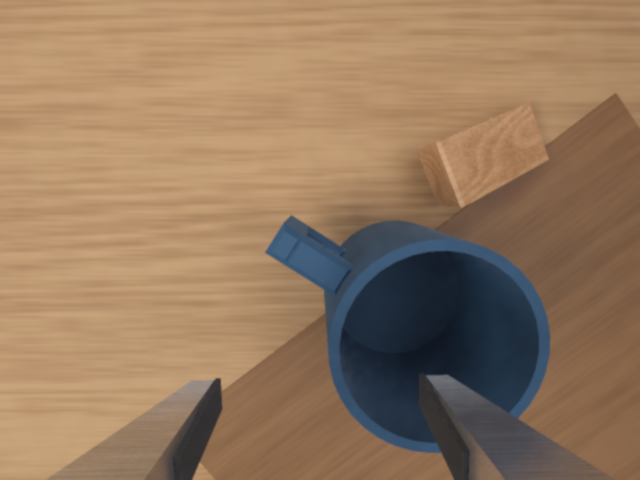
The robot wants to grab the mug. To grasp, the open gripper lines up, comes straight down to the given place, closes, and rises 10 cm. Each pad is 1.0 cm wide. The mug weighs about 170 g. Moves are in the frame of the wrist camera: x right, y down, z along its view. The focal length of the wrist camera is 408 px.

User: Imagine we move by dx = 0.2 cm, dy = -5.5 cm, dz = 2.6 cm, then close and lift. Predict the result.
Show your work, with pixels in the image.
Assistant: Open fingertips: (243, 217) and (405, 214)
Their height above the table: 4.8 cm
Way in: a finger hits the mug at (448, 239).
Answer: A finger hits the mug on the way in.

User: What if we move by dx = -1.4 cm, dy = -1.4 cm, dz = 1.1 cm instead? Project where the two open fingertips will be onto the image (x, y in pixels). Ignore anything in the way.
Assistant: (188, 337) and (369, 334)

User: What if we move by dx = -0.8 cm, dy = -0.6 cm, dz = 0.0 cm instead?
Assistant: (194, 374) and (391, 370)

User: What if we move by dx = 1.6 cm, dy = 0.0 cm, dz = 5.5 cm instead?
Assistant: (288, 346) and (425, 343)

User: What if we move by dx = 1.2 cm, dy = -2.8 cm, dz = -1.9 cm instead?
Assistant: (250, 312) and (481, 307)

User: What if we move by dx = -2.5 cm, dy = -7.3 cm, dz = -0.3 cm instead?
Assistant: (133, 151) and (335, 147)

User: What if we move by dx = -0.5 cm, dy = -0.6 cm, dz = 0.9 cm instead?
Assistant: (213, 363) and (397, 360)

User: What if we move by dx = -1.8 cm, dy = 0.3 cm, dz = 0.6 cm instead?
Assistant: (170, 394) and (358, 390)
